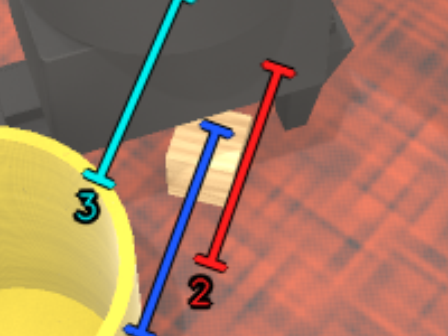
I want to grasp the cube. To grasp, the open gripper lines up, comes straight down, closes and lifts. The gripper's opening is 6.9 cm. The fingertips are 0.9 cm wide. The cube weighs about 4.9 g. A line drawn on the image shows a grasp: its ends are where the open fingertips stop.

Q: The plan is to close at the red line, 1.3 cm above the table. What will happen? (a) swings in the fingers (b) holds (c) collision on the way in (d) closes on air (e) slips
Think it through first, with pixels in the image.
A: Open fingertips: [210, 263] and [278, 69]
Way in: clear.
The fingers overlap it by 0.7 cm from their tips.
Width at the pads: 1.9 cm
Once gripped, the pads press on it head-on.
Weight: about 4.9 g
Center of mass: [209, 155], 0.9 cm horizontally from the middle of where it's gripped
The pads can hold that.
Answer: b
